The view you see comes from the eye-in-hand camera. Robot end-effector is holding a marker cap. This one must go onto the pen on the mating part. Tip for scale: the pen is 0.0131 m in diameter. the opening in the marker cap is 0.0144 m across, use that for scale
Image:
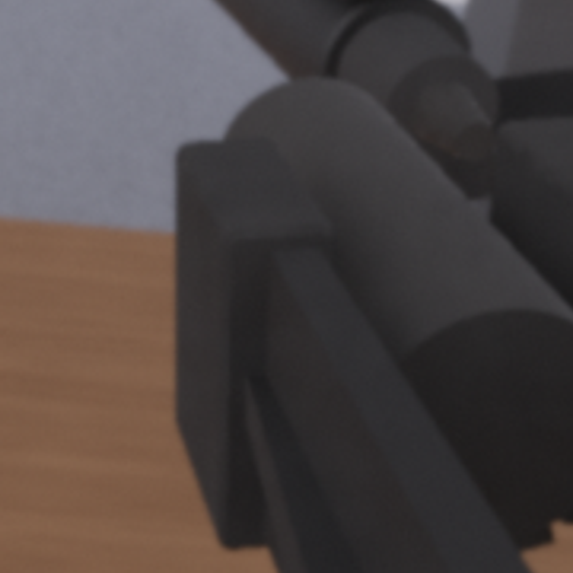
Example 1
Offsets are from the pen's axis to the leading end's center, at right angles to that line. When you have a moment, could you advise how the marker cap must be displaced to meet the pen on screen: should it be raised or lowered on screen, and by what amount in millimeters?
Lowered, 1 mm
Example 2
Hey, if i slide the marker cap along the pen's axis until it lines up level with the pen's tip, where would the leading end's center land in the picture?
[283, 140]
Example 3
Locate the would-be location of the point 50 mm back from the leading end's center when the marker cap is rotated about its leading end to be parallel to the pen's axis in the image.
[531, 431]
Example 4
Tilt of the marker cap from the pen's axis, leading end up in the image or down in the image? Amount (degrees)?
down, 1 degree
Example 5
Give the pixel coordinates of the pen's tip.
[476, 141]
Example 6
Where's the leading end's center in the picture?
[305, 166]
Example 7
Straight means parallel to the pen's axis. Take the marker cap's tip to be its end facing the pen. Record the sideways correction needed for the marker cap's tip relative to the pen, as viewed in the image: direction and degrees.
Left, 3°
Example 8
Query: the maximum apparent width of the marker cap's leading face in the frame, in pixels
189 px
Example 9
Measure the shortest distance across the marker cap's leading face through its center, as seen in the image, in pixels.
169 px
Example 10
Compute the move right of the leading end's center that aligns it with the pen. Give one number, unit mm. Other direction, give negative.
19
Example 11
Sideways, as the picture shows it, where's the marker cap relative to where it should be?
Too far left
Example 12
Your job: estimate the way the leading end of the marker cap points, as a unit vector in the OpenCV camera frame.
[-0.06, -0.41, 0.91]
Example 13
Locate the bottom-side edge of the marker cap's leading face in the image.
[298, 252]
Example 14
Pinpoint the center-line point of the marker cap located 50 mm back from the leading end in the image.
[489, 420]
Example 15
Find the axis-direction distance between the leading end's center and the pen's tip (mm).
7 mm
